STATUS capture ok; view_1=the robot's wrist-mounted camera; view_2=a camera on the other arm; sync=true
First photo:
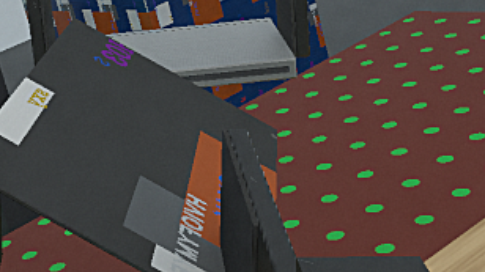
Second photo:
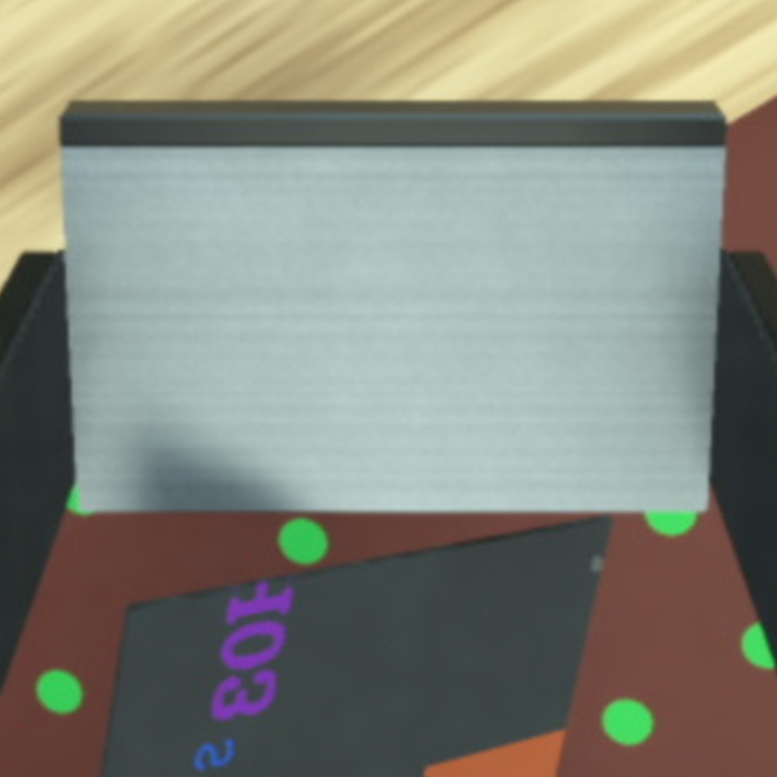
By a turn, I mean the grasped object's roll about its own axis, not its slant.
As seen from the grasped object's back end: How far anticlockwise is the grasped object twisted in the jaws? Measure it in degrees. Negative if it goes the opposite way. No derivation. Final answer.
-28
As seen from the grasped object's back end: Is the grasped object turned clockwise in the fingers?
Yes
